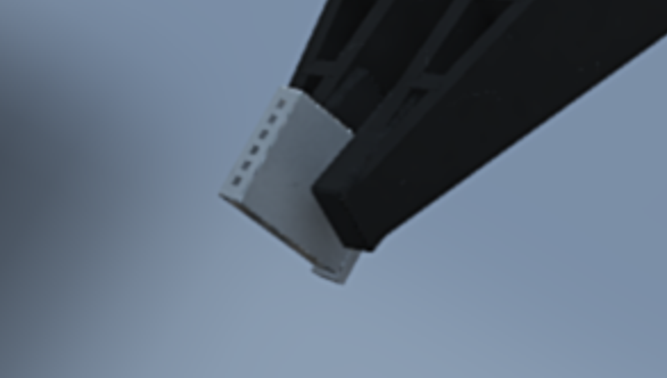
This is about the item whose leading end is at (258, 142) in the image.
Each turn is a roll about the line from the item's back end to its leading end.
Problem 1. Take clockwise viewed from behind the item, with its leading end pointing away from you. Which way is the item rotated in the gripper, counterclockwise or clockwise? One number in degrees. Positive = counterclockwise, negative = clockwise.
+7

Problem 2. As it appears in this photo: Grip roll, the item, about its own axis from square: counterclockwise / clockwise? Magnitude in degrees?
7 degrees clockwise
